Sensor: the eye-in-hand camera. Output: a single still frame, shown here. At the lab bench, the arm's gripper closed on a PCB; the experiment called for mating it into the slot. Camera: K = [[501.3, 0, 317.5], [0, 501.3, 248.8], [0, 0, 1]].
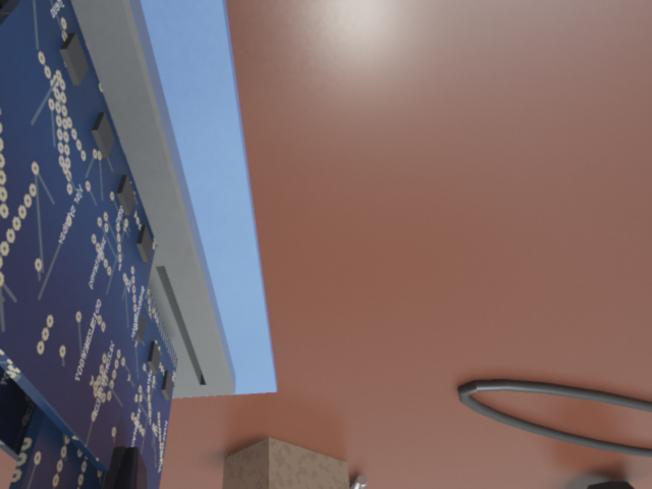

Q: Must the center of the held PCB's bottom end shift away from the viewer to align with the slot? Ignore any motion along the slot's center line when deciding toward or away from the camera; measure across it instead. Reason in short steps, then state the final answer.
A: Leading end at [148, 293], slot at [184, 334]
Gap along the axis ≈ 6.0 mm
Pushed straight in, it lands at [152, 274]
Its miss has a component of 55.9 px toward the viewer
Scale that way ≈ 2.14 px/mm
Offset = 55.9 / 2.14 = 26.1 mm
=> Yes
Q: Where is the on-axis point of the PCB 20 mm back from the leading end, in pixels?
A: [133, 366]
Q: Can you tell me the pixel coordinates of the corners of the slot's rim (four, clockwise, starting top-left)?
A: [155, 267], [164, 267], [206, 384], [199, 384]
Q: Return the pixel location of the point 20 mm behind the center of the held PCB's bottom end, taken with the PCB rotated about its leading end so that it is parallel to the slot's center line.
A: [133, 366]
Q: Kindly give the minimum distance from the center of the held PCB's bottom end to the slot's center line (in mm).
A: 28.4
